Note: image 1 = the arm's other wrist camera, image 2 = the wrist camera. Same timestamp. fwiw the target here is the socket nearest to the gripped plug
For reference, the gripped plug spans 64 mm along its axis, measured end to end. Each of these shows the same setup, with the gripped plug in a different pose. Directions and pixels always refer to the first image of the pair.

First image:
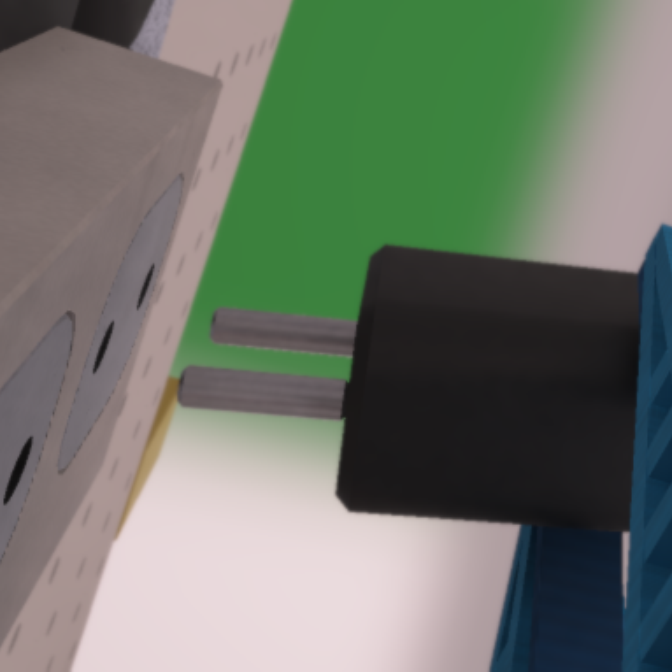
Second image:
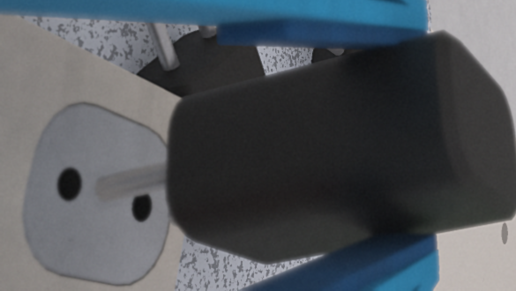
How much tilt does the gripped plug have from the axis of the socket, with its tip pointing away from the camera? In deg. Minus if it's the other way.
+4

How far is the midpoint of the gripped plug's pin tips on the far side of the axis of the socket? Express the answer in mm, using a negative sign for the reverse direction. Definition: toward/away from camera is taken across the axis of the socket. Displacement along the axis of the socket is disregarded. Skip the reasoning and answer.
-0.7

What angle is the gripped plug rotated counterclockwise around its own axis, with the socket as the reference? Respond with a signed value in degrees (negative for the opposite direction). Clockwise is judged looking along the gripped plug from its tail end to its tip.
-2

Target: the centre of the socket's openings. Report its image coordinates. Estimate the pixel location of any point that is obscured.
(126, 314)

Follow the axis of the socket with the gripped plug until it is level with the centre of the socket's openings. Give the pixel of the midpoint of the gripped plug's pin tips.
(119, 331)

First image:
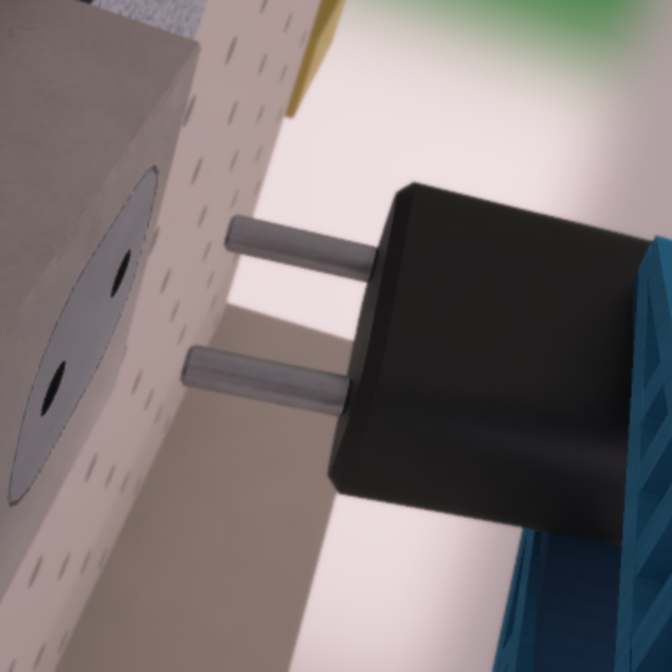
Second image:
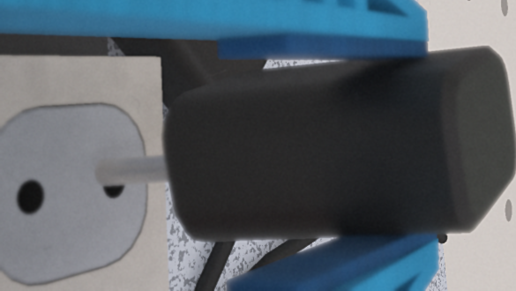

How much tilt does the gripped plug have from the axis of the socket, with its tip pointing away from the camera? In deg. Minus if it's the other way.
-1

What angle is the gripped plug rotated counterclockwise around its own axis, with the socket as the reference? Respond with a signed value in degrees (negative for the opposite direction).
+10

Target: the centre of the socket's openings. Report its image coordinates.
(89, 327)

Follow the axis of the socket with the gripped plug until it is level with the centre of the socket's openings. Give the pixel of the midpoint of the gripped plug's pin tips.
(113, 266)
